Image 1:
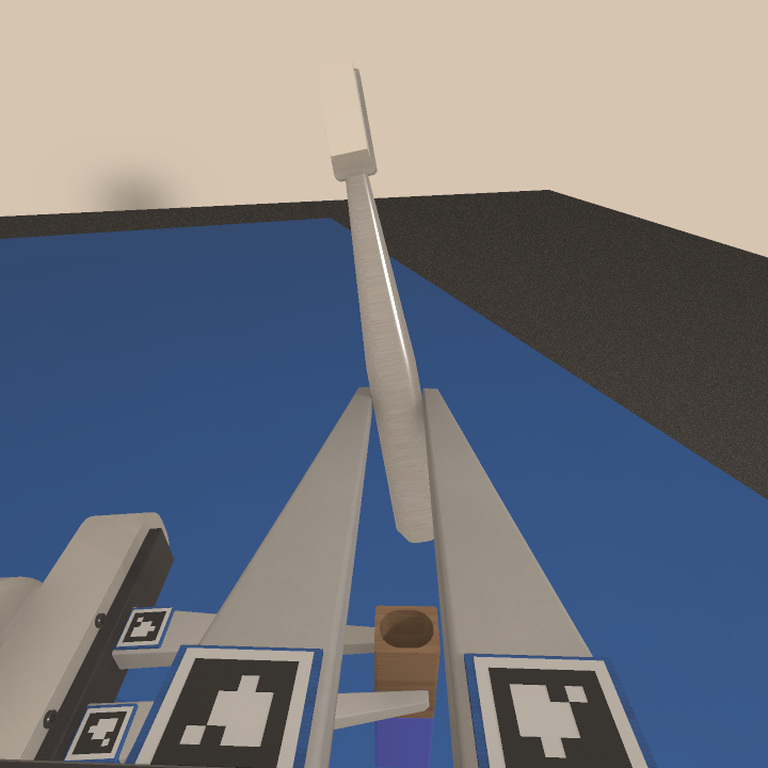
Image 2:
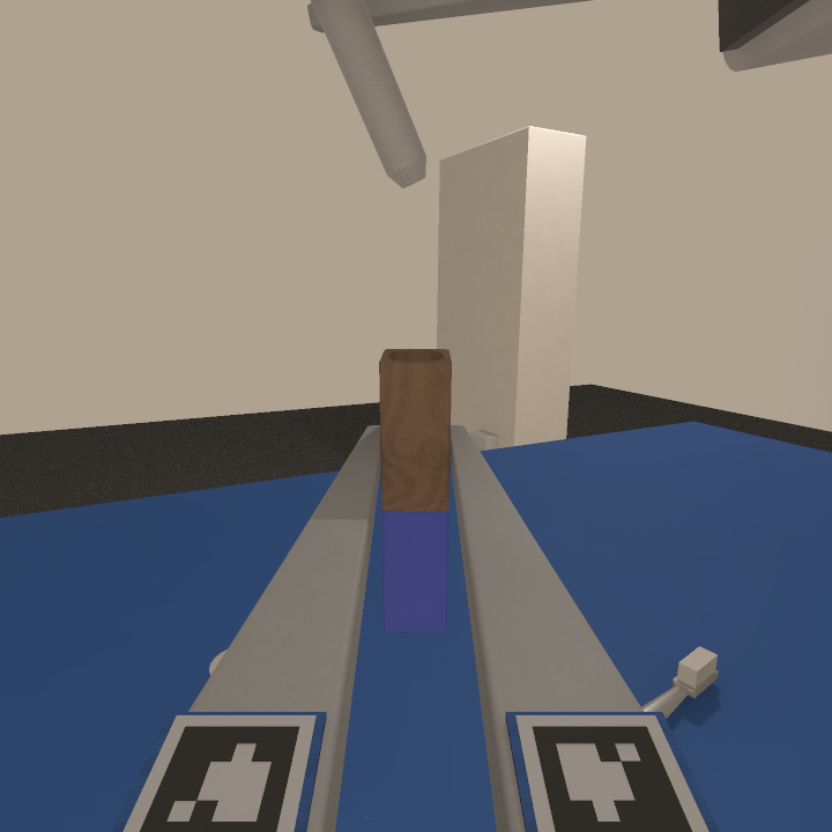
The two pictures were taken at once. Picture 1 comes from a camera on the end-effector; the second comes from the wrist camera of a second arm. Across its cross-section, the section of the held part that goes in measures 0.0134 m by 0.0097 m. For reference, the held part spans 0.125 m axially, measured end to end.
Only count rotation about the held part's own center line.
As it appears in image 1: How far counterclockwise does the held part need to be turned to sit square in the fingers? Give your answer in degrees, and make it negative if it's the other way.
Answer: 2
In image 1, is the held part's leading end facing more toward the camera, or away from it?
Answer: away
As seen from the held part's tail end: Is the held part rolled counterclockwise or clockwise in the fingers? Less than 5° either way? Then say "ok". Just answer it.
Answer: ok
